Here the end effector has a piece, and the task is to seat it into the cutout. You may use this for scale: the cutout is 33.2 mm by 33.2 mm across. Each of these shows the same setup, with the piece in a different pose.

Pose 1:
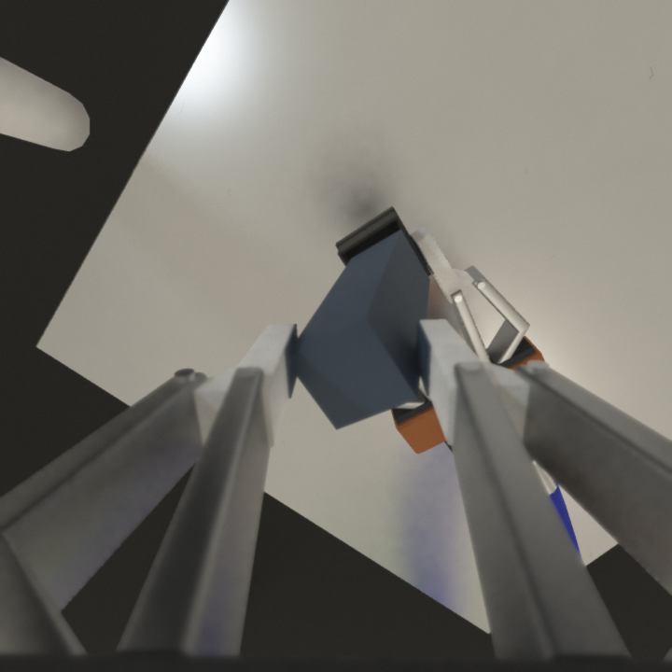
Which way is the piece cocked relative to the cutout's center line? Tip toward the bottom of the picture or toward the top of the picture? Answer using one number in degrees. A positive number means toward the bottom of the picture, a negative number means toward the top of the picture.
-7
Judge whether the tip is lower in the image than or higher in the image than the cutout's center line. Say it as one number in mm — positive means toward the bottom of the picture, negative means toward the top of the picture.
0.2
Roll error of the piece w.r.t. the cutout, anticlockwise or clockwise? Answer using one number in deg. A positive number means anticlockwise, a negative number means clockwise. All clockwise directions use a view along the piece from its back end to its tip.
0
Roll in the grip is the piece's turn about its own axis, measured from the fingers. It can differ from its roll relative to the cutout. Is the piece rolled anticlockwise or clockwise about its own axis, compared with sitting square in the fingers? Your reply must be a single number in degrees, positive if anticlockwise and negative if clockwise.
31
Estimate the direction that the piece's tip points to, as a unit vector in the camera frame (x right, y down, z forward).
[0.23, -0.45, 0.86]

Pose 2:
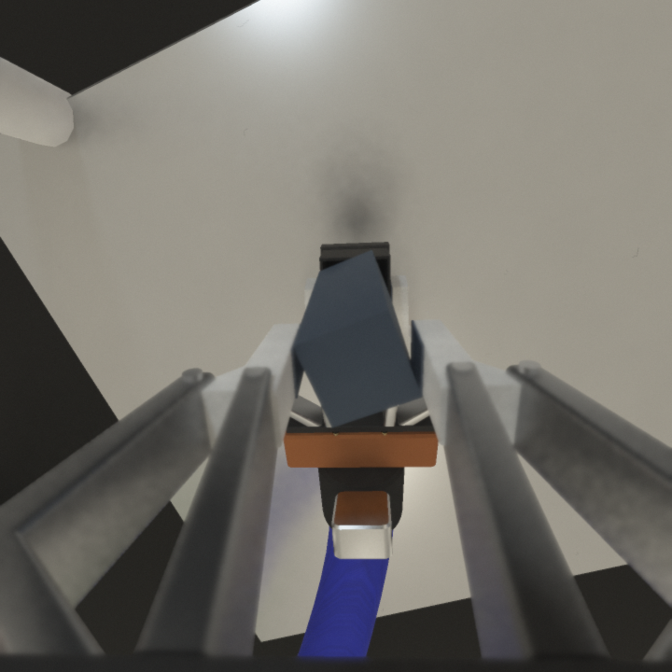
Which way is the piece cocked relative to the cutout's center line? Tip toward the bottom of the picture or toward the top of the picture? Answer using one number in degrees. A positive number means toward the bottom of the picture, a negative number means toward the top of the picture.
0
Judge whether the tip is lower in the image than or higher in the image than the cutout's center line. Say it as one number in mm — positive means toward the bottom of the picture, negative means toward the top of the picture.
-2.9
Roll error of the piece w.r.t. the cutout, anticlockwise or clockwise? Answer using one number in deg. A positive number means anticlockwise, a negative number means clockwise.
20
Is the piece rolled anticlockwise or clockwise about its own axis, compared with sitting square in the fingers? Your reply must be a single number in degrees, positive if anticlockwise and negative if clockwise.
20
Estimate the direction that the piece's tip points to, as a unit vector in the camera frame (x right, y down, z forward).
[0.04, -0.35, 0.93]

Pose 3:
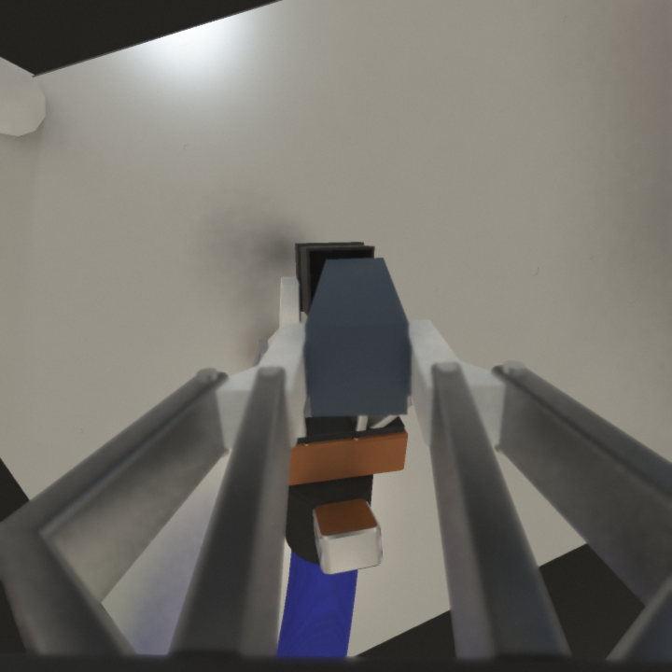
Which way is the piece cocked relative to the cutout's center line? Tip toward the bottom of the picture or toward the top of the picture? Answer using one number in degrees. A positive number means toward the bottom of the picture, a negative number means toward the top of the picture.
-7
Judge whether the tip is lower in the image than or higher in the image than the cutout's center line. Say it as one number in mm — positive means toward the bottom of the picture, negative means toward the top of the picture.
1.9
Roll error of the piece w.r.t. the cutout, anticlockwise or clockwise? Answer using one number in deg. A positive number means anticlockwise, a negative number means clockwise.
2
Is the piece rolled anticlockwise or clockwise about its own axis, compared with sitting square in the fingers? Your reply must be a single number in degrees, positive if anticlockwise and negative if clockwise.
0
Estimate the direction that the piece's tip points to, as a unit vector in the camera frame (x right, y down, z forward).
[0.04, -0.35, 0.93]

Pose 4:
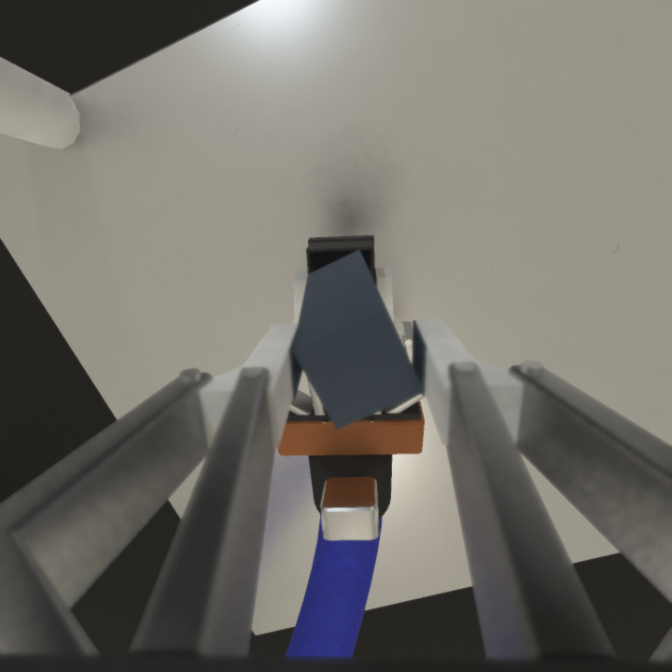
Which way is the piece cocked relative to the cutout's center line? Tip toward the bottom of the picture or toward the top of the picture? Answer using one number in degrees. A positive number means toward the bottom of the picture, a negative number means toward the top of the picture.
0
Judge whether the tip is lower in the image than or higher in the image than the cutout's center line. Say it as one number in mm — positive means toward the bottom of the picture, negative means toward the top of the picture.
0.0
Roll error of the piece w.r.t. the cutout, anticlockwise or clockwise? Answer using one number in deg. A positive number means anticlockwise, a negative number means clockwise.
23
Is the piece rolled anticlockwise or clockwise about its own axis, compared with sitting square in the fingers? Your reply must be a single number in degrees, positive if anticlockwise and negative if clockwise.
23
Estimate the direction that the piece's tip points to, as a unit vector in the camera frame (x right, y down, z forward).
[-0.02, -0.35, 0.94]

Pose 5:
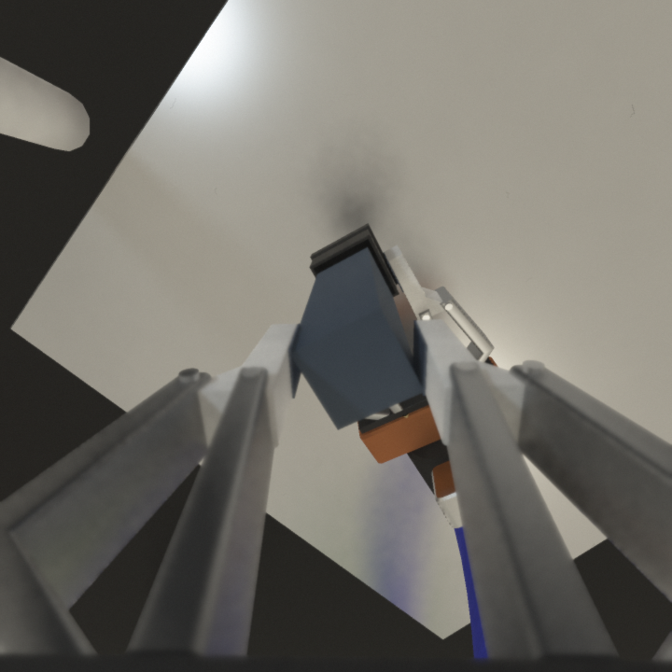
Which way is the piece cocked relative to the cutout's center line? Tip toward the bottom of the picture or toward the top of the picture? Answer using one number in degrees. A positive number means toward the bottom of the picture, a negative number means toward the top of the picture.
0
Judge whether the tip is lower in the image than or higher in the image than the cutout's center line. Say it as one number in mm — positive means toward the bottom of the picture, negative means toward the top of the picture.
0.0
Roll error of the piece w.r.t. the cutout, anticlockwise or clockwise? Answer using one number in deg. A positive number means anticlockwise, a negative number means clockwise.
0
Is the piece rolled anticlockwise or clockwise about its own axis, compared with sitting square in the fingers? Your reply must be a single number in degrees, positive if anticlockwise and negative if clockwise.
26
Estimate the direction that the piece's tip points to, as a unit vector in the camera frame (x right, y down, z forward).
[0.04, -0.36, 0.93]

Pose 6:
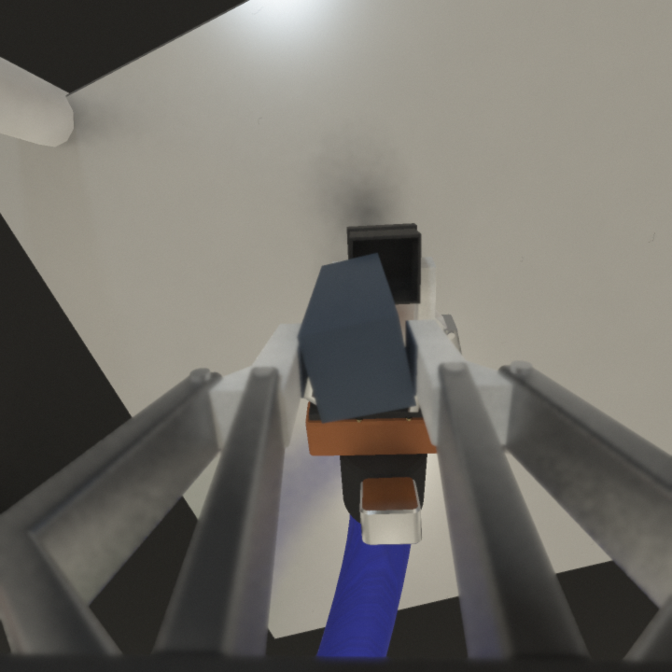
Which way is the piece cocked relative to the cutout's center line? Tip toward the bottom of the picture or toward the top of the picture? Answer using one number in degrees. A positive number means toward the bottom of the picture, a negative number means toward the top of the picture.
0
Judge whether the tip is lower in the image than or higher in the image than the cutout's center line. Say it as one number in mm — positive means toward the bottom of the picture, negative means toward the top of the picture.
7.5
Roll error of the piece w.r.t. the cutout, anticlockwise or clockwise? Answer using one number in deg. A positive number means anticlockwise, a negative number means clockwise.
10
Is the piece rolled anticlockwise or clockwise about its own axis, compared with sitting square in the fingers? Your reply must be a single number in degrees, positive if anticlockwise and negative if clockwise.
11
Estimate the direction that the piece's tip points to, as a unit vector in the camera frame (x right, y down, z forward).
[0.04, -0.35, 0.93]

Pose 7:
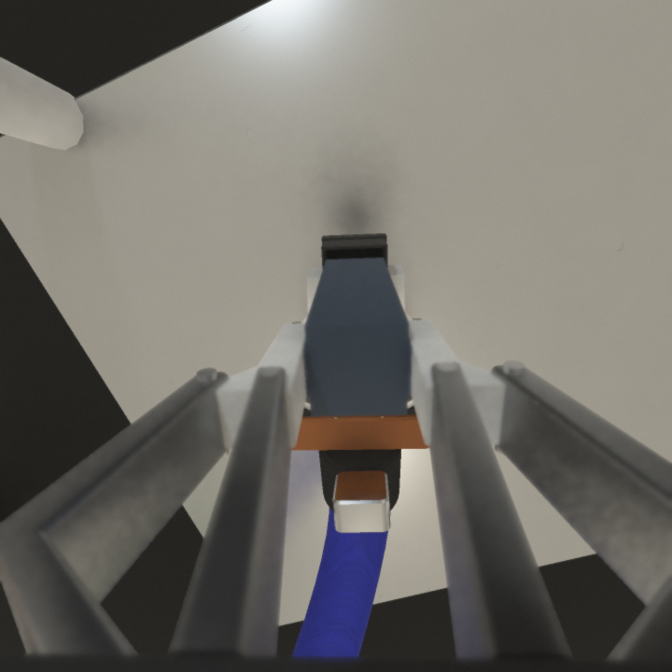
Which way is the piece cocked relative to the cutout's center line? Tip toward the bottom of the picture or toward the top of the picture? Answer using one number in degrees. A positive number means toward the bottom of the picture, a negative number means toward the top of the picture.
0
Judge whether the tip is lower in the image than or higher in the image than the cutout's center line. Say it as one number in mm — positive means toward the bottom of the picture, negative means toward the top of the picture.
0.0
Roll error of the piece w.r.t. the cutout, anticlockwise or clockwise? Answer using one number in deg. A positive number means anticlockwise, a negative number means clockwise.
0
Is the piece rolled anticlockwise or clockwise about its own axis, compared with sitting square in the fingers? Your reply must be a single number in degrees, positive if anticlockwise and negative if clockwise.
0
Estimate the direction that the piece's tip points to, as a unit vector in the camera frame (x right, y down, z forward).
[0.04, -0.35, 0.93]

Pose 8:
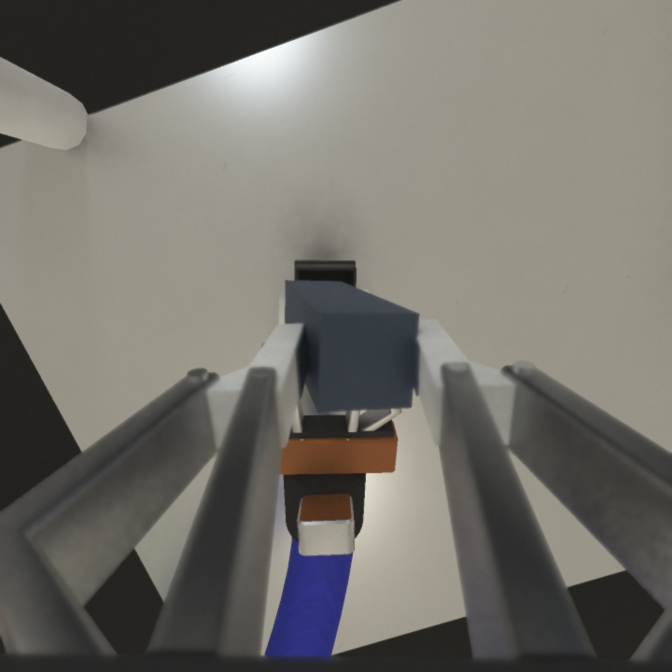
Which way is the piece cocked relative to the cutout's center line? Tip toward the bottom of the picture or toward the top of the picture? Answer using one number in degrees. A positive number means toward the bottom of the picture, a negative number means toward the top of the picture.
2
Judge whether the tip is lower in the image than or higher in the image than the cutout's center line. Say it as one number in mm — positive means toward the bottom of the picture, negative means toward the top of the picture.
0.5
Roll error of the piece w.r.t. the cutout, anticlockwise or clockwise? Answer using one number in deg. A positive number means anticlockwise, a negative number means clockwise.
-2
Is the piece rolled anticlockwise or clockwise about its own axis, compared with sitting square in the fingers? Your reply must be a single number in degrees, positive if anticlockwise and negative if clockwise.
-5
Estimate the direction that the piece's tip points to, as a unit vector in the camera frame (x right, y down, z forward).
[-0.21, -0.22, 0.95]
